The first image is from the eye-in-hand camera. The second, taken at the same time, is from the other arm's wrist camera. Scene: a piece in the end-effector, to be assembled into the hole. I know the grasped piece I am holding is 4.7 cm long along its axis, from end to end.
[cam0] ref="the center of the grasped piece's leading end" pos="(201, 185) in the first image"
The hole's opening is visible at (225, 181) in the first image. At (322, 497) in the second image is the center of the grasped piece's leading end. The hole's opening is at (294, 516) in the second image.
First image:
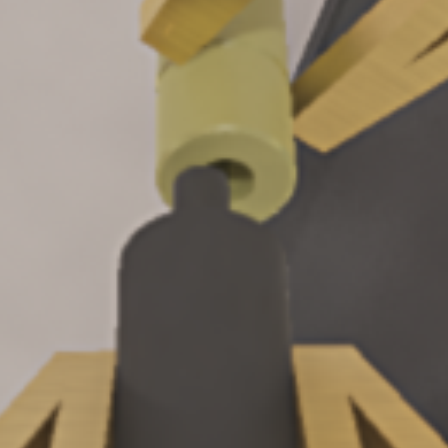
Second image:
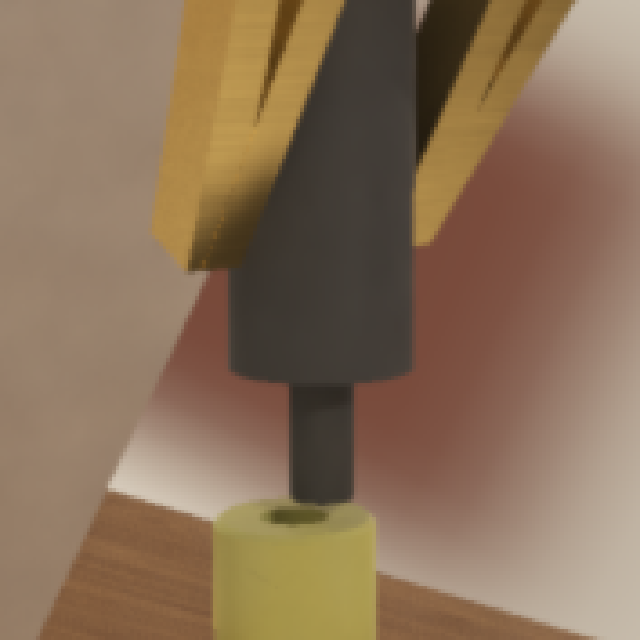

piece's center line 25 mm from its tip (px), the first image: (205, 430)
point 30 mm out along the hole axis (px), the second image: (291, 79)
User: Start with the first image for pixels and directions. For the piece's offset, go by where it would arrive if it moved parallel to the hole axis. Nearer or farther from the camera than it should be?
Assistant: nearer
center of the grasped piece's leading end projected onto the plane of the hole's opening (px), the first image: (200, 175)
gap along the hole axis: 1.1 mm
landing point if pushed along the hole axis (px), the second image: (322, 513)
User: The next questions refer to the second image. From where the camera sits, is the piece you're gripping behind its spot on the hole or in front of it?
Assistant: Behind
